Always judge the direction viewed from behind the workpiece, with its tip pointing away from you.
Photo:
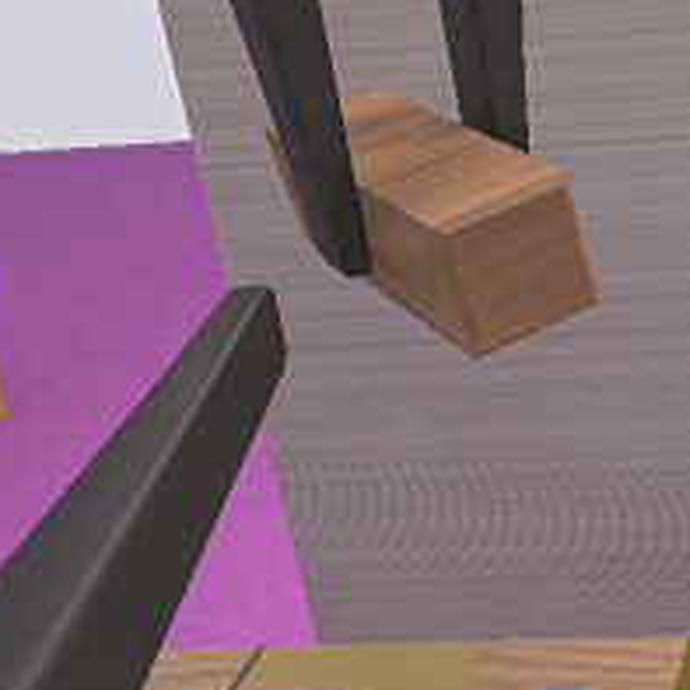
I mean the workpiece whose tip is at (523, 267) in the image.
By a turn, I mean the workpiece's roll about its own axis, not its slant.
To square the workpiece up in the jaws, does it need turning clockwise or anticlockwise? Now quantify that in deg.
8 degrees anticlockwise
